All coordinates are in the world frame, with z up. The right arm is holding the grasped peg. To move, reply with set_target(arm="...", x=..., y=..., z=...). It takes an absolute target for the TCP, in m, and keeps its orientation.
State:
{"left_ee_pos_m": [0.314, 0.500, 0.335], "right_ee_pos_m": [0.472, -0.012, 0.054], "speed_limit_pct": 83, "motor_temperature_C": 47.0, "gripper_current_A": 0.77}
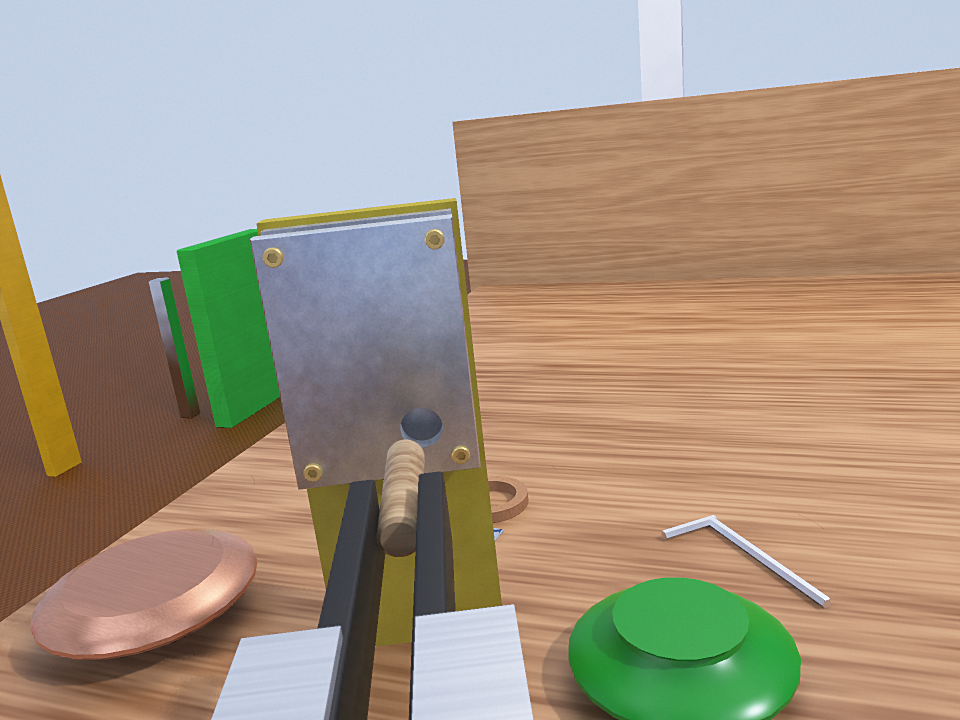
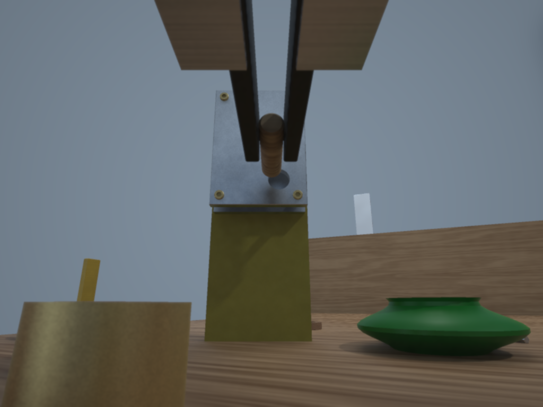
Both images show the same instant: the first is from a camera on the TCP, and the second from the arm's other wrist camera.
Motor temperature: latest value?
47.0 C
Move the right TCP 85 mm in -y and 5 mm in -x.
set_target(arm="right", x=0.467, y=-0.097, z=0.054)
